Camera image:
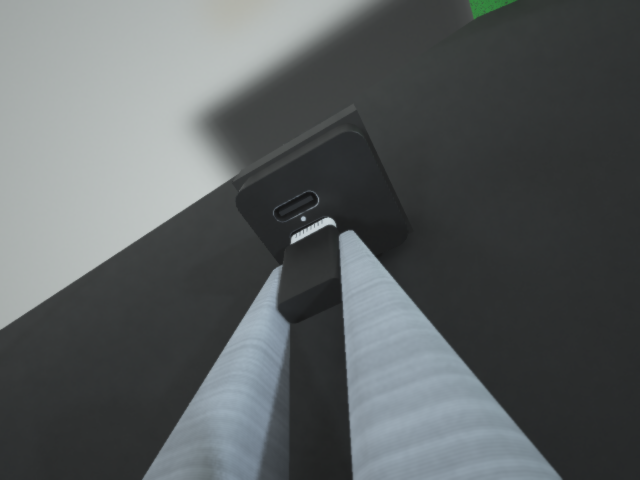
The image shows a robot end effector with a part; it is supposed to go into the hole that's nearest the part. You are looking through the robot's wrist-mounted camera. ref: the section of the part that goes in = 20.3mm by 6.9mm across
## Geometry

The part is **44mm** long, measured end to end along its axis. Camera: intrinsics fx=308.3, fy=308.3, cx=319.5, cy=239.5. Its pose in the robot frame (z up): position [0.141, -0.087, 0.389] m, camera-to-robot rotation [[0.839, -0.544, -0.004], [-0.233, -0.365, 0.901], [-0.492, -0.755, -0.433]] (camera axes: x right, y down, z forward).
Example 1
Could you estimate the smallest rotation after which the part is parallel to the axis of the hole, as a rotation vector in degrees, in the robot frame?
[0, 0, -3]
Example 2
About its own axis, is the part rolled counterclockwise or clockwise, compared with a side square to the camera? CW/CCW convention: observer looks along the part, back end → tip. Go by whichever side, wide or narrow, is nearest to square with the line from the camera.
counterclockwise
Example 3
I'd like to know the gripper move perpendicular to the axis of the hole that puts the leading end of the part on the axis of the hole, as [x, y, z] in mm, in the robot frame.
[-2.5, 0.7, -2.2]
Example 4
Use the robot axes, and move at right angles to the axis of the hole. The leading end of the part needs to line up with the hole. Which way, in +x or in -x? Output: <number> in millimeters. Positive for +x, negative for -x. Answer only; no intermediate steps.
-2.5
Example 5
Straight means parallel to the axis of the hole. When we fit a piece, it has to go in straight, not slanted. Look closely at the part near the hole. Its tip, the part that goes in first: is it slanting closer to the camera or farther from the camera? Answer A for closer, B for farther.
B
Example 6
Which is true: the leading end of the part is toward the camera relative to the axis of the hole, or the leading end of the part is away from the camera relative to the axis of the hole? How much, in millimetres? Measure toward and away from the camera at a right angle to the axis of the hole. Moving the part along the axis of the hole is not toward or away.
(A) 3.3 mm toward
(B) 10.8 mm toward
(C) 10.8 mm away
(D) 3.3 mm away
A
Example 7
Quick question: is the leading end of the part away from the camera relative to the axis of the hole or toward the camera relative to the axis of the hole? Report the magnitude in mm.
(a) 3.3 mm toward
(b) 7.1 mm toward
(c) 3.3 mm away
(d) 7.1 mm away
a
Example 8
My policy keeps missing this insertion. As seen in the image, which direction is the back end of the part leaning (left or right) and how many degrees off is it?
Right, 2 degrees
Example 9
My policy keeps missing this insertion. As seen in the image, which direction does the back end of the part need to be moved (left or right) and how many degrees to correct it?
Left, 2 degrees
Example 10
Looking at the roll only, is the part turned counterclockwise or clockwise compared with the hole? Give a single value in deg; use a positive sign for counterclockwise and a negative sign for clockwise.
+1
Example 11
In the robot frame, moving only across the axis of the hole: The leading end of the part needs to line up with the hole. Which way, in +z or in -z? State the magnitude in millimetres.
-z, 2.2 mm
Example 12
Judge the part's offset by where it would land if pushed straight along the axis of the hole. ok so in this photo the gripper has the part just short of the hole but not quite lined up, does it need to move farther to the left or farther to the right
farther to the left
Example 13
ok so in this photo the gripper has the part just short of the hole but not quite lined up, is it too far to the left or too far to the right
too far to the right
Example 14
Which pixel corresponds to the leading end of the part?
(313, 232)
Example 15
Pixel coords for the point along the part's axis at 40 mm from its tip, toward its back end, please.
(313, 293)
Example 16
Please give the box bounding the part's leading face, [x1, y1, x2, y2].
[291, 217, 335, 247]
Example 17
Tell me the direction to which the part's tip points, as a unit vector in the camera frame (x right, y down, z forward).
[-0.02, -0.48, 0.88]
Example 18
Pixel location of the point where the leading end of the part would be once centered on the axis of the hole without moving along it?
(310, 239)
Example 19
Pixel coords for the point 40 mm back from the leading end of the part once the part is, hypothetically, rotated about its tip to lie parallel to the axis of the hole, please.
(308, 296)
